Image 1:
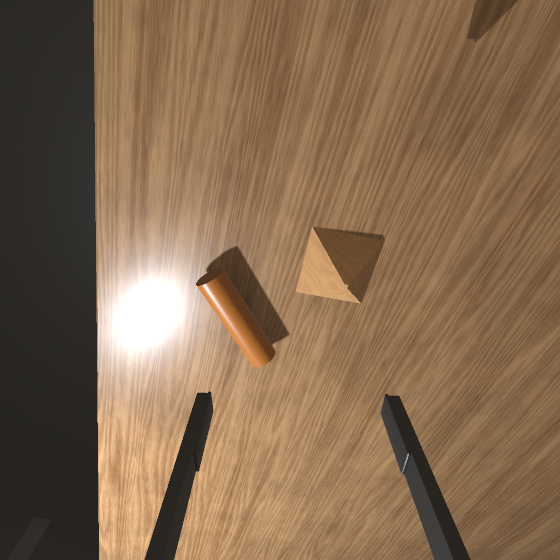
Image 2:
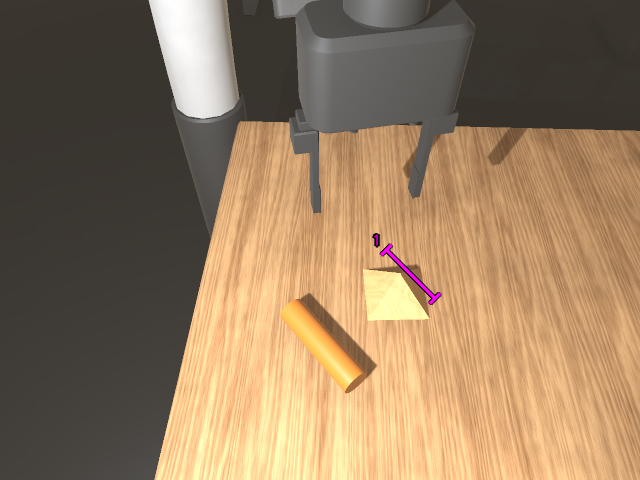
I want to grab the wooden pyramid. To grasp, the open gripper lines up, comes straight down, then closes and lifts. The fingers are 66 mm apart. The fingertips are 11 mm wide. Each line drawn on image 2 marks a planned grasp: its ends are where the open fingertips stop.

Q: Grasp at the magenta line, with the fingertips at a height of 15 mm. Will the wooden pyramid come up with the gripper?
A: No
